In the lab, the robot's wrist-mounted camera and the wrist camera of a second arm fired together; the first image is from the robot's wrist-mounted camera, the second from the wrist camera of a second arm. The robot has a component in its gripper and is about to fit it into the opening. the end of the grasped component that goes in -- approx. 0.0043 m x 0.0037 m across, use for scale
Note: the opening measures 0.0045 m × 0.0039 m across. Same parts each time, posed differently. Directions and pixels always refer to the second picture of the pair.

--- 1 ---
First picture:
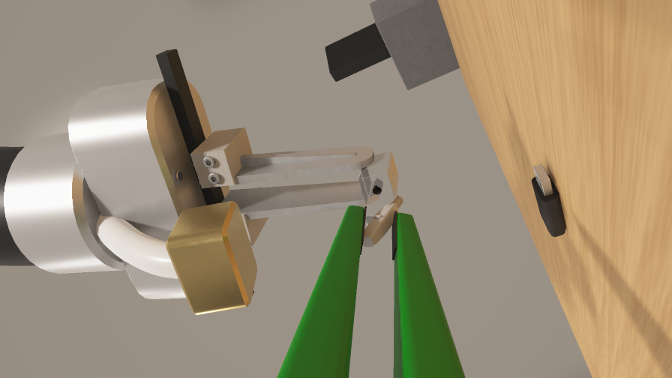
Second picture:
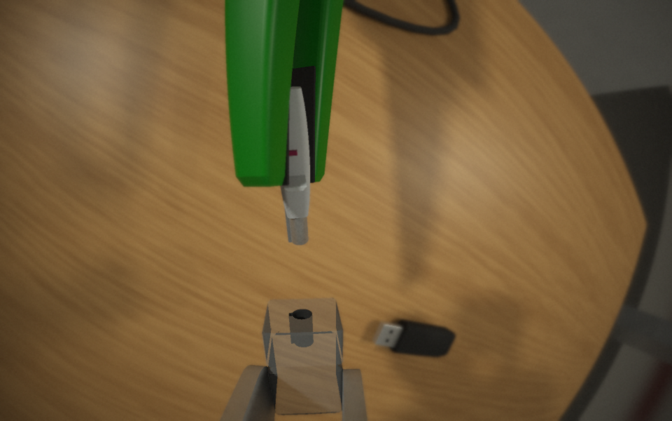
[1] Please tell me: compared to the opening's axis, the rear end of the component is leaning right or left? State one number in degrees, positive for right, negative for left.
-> -3

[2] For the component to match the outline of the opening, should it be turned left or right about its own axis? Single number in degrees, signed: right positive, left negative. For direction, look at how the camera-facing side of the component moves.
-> -2

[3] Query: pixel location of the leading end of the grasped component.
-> (300, 240)

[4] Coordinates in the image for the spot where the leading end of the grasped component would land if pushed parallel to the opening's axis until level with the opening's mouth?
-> (302, 290)

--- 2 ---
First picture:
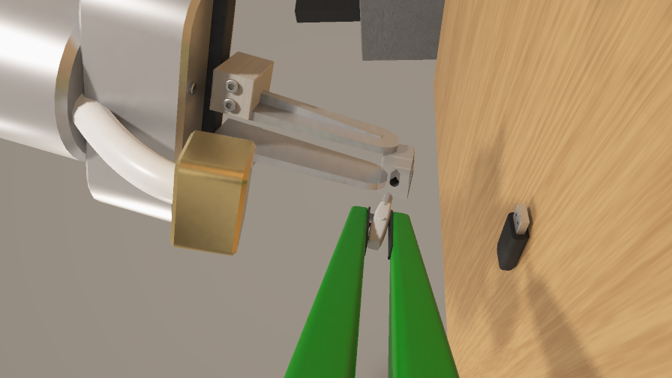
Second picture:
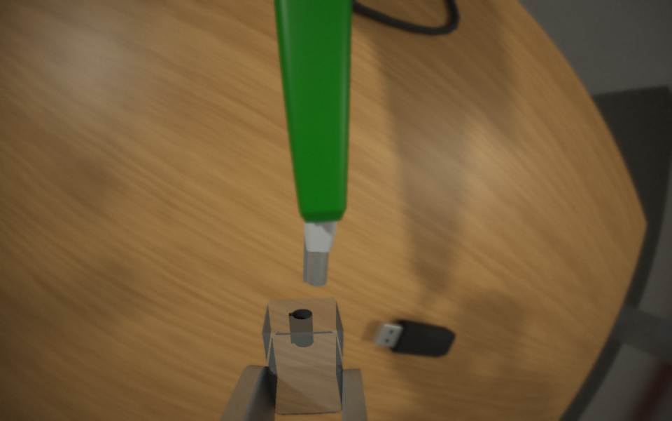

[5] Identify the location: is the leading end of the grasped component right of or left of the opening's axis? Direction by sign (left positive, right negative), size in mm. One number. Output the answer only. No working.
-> -2.9

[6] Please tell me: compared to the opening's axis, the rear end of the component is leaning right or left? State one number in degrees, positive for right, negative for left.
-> 4

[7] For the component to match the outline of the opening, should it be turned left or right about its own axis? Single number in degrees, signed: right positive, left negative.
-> 0

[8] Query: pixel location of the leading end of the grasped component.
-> (316, 281)

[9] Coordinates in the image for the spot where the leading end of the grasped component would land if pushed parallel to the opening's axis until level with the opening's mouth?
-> (317, 317)

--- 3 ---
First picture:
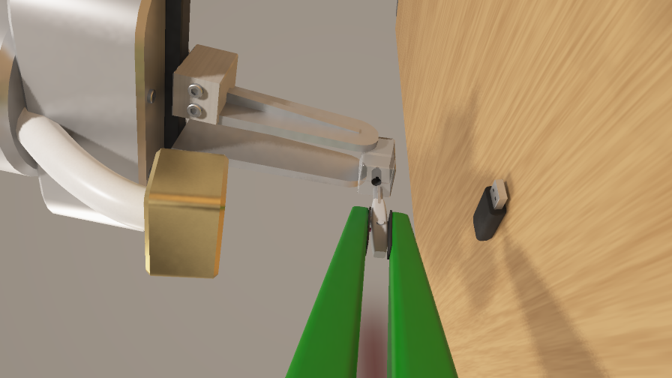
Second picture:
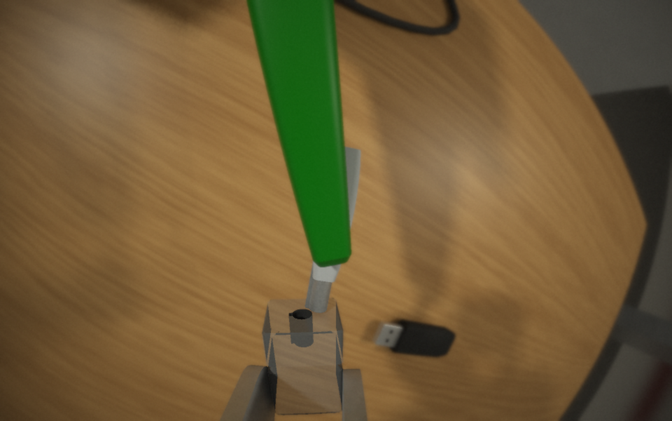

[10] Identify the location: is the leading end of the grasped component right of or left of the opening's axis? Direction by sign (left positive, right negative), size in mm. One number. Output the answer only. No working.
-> -2.9

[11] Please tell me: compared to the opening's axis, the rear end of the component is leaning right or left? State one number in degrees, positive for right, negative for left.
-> 11

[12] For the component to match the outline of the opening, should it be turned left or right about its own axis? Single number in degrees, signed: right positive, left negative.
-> 0

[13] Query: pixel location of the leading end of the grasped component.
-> (317, 308)

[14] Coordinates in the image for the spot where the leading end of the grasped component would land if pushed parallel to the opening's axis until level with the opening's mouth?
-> (317, 310)

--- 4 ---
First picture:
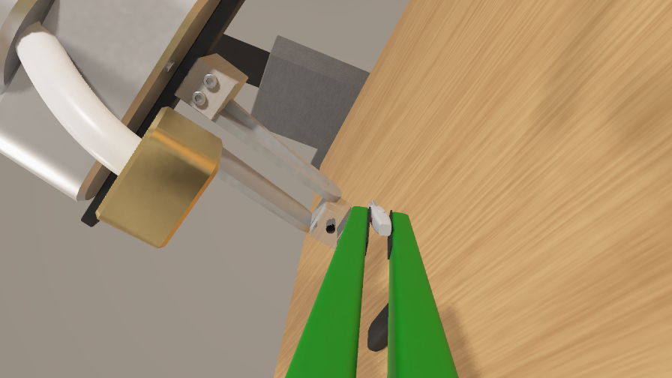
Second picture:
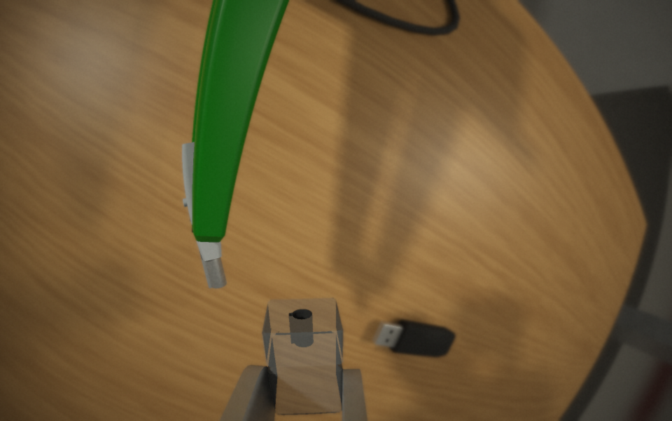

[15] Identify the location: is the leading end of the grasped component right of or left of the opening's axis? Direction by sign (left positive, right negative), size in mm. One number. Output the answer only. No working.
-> 16.2

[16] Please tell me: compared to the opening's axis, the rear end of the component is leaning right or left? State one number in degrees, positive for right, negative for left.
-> -6

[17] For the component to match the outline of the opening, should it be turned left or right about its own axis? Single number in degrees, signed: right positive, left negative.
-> -23

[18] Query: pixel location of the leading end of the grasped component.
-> (219, 285)

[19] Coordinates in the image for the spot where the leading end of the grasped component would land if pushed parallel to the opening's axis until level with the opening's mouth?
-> (220, 293)
